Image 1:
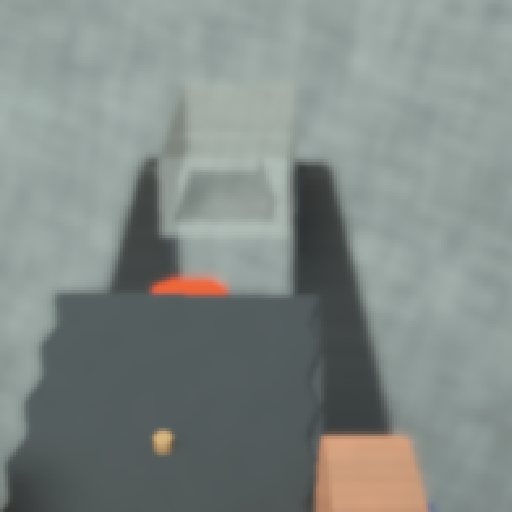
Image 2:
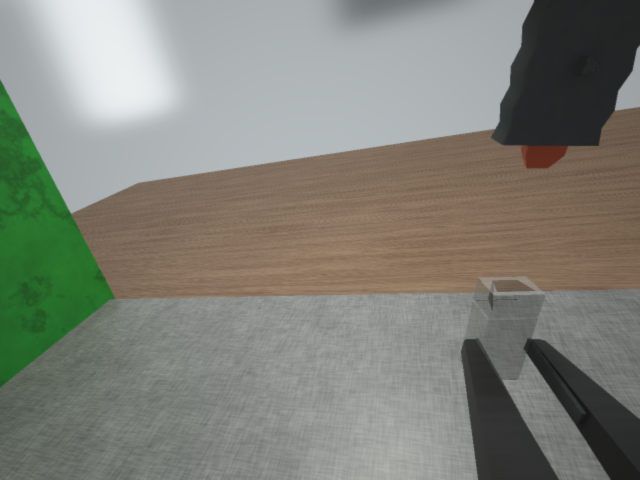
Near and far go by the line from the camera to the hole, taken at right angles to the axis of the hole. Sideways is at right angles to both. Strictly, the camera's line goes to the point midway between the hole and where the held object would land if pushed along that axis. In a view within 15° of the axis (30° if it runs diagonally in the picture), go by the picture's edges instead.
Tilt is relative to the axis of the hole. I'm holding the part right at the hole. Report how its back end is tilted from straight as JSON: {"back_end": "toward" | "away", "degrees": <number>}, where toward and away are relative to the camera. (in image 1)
{"back_end": "away", "degrees": 7.0}

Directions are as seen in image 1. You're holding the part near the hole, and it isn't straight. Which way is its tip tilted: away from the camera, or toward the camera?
toward

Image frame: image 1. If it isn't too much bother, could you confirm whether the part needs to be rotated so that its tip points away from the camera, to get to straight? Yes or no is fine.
Yes

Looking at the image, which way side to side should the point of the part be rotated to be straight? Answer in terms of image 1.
Right

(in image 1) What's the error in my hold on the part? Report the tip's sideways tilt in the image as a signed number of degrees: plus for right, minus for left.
-2.3°

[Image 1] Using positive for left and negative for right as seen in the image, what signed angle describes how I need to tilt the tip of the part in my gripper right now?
-2.3°

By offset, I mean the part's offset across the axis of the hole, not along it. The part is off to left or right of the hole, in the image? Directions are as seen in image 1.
Left

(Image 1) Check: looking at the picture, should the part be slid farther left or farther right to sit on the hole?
Farther right

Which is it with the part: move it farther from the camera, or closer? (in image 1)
Move it farther from the camera, 2.5 mm.
